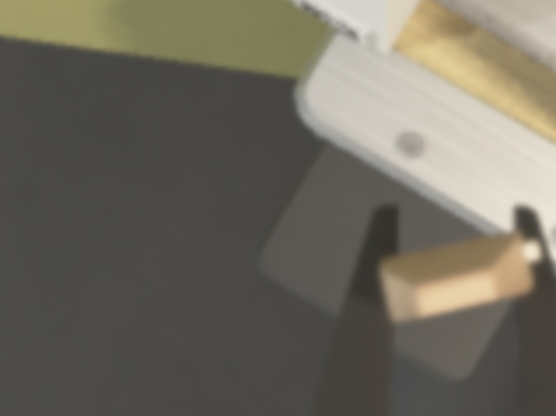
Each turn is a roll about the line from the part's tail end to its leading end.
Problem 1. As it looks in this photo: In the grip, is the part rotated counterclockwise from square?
Yes
